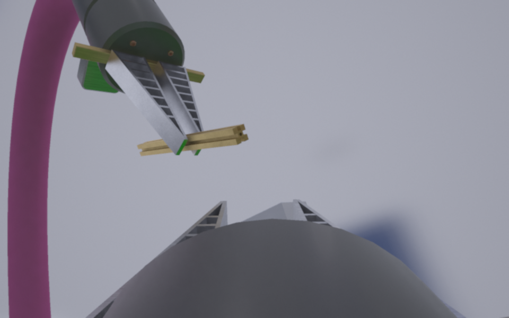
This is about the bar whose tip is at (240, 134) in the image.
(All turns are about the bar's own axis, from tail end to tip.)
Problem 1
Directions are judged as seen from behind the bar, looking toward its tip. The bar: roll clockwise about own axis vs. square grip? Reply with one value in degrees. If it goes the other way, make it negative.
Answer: 22
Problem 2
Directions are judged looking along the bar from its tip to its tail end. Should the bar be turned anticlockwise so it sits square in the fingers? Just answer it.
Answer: No
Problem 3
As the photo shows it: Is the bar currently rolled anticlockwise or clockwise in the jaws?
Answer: Anticlockwise
